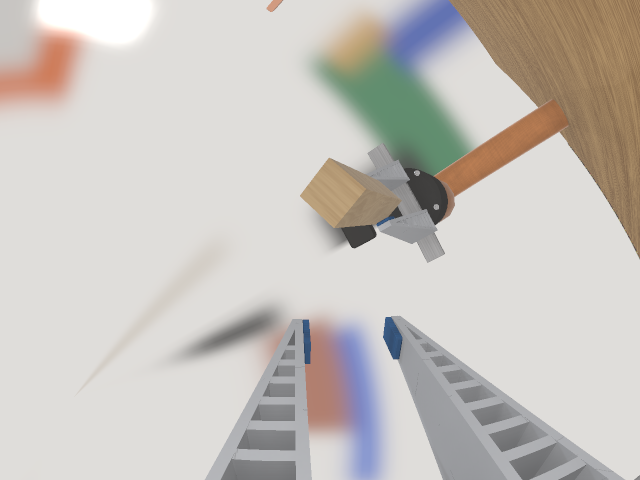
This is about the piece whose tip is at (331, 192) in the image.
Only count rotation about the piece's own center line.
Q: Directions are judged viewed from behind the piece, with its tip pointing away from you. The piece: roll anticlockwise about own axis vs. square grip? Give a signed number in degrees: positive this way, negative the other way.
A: -20
